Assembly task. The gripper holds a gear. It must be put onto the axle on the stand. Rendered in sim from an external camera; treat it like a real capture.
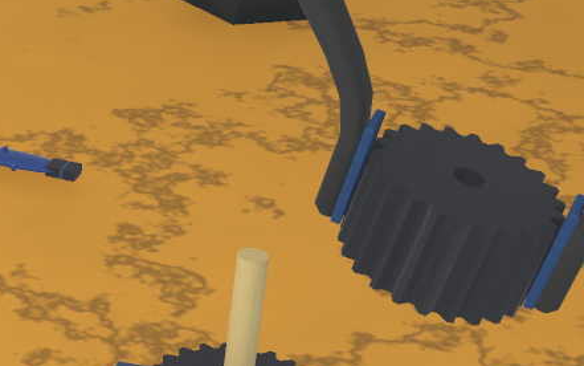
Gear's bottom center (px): [429, 264]
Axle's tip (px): [253, 255]
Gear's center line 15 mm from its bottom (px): [462, 192]
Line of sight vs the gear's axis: 60.3°
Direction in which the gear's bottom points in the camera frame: [-0.21, 0.82, 0.53]
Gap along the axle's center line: 5 mm
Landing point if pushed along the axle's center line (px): [425, 291]
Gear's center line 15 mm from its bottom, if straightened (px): [443, 184]
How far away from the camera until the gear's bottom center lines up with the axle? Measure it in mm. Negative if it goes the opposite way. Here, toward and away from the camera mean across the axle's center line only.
4
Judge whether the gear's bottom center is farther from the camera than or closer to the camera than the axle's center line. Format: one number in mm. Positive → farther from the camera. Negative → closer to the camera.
-4
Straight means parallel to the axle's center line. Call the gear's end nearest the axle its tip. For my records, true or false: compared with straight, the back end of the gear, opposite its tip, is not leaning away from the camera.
True
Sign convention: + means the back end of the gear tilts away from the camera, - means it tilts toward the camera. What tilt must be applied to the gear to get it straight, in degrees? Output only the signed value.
+5.4
